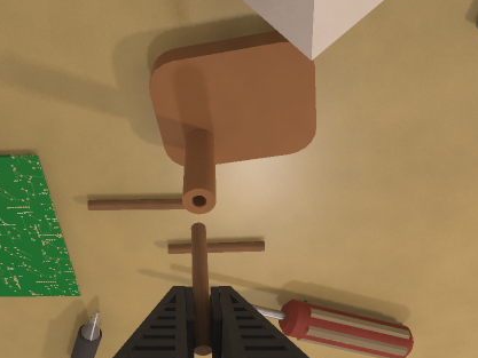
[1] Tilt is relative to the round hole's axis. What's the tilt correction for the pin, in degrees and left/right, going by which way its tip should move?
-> 2° right
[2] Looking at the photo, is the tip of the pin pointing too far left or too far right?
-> It's pointing too far left.
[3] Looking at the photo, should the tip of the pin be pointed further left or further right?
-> It should be pointed further right.
